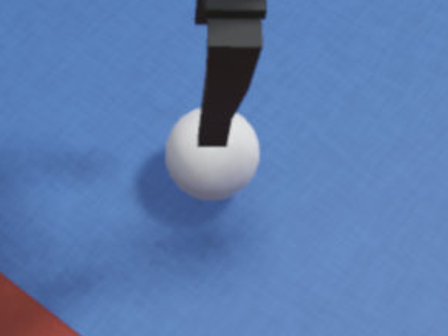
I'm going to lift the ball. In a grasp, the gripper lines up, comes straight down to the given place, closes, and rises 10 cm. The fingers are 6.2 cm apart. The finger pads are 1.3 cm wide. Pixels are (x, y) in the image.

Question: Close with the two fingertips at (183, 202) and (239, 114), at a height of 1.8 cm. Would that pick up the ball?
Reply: Yes
